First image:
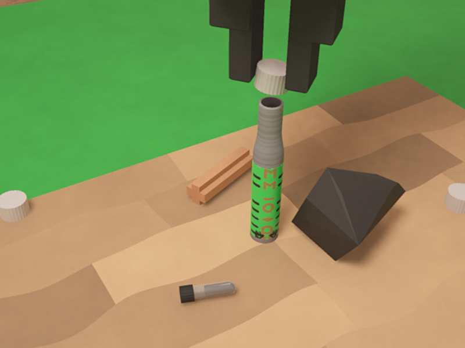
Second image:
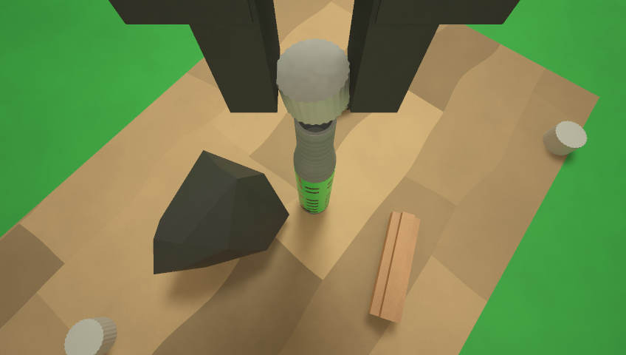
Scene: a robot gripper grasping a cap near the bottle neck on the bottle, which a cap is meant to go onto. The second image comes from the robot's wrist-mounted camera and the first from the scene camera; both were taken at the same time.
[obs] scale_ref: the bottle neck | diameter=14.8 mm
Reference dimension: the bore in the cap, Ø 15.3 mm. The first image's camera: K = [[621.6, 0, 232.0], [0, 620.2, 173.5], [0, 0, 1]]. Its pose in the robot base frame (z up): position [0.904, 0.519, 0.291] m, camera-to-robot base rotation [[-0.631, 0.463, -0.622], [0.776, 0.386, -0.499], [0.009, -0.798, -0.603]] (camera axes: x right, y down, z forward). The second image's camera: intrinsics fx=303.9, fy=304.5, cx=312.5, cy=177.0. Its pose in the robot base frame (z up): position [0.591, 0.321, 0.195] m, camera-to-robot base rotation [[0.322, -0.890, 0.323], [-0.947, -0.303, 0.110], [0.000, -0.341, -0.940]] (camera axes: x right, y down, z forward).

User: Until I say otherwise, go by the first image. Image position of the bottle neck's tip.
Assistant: (271, 102)
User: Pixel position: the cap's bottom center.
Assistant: (271, 86)
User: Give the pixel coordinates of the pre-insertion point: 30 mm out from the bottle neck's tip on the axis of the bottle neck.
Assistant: (273, 55)
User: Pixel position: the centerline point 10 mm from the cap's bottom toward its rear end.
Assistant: (274, 70)
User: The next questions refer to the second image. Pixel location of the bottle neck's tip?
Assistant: (315, 116)
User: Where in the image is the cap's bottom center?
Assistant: (316, 94)
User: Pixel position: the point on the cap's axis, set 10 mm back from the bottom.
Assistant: (312, 74)
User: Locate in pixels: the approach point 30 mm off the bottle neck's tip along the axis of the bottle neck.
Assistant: (316, 52)
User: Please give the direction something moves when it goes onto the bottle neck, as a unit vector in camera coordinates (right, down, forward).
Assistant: [0.00, 0.34, 0.94]
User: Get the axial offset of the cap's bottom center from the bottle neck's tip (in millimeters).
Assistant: 11.2
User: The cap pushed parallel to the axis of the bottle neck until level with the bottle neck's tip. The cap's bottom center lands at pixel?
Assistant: (316, 114)
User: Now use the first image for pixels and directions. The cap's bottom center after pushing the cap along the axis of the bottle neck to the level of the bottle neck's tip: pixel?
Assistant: (270, 102)
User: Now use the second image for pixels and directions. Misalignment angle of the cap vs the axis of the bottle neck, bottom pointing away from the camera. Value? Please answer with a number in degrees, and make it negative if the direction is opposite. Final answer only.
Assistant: 2
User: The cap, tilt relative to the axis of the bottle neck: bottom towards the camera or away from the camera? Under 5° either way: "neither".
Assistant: neither
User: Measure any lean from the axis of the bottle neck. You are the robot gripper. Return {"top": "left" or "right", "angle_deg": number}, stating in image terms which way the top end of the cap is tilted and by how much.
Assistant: {"top": "left", "angle_deg": 7}
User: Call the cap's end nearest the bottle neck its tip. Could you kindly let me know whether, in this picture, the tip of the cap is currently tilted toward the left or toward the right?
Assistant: The tip is tilted toward the right.
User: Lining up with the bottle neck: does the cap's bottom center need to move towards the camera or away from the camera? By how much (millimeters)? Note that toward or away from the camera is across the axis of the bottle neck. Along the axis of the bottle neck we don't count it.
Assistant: 0.7 mm towards
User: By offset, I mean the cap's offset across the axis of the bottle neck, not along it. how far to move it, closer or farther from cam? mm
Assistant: closer, 0.7 mm
